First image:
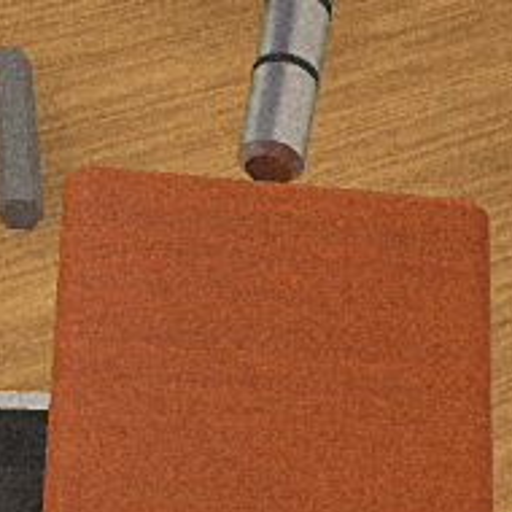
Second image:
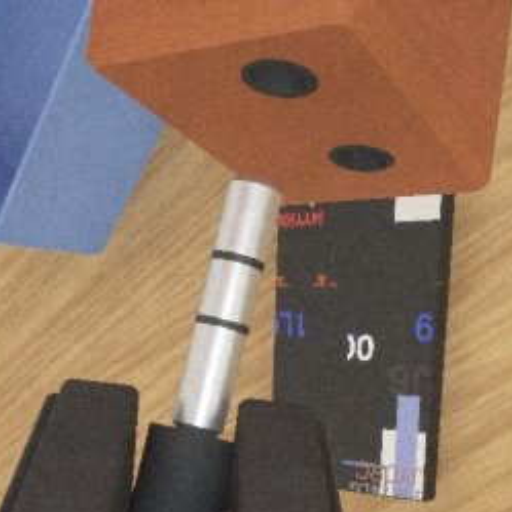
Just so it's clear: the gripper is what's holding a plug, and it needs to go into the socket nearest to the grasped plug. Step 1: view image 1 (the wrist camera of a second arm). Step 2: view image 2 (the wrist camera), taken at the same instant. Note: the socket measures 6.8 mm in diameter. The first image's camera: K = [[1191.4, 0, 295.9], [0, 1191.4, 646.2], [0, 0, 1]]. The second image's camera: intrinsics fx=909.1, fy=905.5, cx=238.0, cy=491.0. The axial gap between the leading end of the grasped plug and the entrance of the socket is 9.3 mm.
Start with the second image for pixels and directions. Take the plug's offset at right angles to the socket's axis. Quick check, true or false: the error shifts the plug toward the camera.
False
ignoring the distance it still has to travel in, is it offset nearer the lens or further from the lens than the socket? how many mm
further from the lens, 6.2 mm
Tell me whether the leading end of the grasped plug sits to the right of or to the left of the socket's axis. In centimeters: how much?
left, 0.09 cm
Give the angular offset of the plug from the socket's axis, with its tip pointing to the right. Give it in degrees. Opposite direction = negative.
6
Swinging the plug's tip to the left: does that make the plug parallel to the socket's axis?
yes
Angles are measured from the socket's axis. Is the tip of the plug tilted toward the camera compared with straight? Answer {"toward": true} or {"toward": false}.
{"toward": true}
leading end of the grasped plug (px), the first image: (268,170)
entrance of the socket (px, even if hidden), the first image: (223,233)
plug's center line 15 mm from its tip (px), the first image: (294,31)
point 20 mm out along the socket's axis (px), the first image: (230,26)
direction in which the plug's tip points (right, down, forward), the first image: [-0.16, 0.96, -0.22]
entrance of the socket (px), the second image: (279,79)
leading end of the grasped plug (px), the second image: (257,181)
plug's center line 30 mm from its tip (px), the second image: (195,433)
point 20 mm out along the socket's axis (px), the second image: (254,259)
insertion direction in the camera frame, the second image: [0.13, -0.99, 0.01]
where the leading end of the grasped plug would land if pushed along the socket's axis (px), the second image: (268,102)
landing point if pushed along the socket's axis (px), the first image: (265,264)
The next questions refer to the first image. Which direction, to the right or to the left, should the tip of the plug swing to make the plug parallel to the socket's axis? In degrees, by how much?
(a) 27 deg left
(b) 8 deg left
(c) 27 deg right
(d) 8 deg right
d
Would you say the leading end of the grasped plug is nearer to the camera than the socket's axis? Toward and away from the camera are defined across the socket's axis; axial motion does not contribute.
no
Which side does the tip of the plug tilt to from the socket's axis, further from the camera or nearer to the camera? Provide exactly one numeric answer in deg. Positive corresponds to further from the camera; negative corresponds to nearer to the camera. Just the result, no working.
-2
